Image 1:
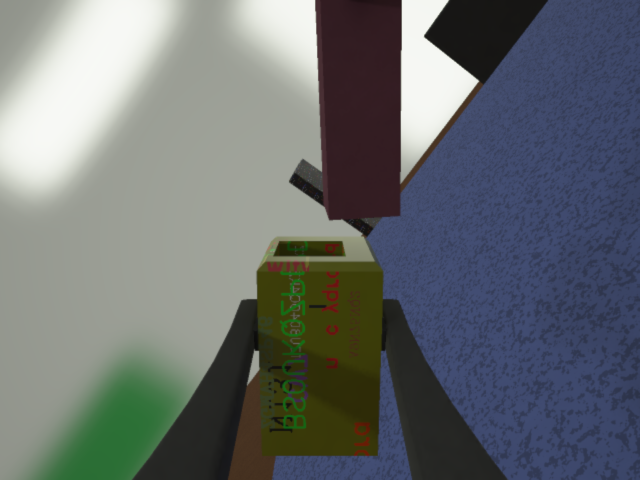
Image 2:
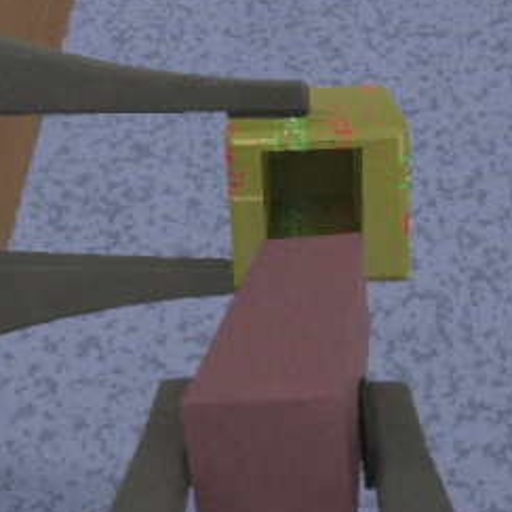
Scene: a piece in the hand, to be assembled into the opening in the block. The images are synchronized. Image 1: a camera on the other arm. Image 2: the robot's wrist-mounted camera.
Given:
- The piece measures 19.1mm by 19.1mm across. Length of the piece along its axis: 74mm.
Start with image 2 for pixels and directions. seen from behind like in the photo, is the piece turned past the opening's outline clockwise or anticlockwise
anticlockwise
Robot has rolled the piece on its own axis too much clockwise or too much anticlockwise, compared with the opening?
anticlockwise
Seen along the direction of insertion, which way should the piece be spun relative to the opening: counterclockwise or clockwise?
It should be spun clockwise.
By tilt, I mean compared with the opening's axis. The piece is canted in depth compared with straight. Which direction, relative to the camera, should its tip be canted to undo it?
Toward the camera
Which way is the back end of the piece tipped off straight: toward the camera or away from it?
The back end is tipped toward the camera.
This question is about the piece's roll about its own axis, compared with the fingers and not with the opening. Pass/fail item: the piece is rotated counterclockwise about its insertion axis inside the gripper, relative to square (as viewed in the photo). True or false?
True
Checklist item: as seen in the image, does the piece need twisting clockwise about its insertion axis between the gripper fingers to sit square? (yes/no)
Yes
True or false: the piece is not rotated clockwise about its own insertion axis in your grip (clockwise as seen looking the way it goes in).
True
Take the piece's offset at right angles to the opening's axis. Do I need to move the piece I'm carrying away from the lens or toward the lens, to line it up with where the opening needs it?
I need to move it toward the lens.
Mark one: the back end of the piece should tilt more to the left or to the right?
right
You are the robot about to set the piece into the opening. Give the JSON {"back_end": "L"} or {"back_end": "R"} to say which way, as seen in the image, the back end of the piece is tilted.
{"back_end": "L"}
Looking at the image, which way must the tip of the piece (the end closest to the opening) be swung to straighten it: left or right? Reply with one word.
left
